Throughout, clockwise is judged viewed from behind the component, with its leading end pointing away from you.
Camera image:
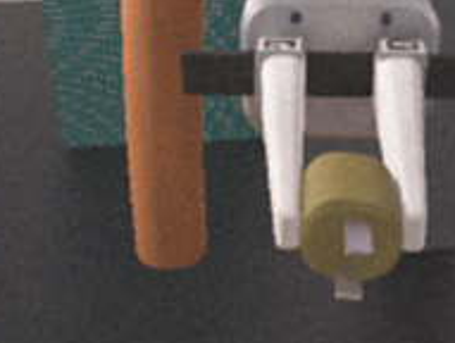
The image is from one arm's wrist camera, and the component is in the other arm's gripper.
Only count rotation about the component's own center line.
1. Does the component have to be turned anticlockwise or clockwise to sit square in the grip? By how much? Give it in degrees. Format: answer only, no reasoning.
9 degrees clockwise
